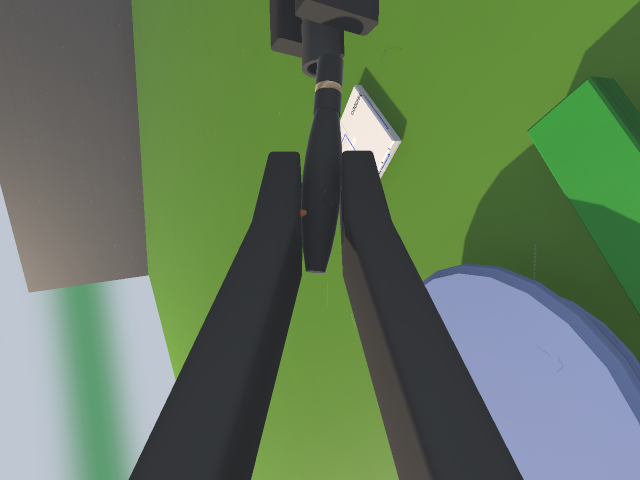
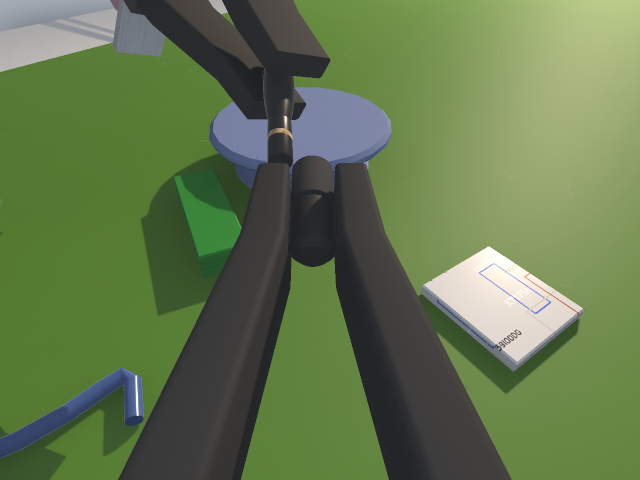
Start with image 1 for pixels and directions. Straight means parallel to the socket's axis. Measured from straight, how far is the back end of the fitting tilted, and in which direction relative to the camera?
6°, toward the camera
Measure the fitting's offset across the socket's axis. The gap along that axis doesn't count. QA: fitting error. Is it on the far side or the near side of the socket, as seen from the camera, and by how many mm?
Near side, 8.3 mm
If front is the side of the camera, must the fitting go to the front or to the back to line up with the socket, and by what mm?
To the back, 8.3 mm.
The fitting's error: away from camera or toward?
Toward the camera.
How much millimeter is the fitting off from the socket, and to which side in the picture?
2.6 mm to the right
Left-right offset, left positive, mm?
-2.6 mm
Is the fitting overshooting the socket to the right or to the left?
right
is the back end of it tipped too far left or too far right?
left
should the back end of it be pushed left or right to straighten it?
right
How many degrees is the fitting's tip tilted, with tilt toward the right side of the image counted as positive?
5°
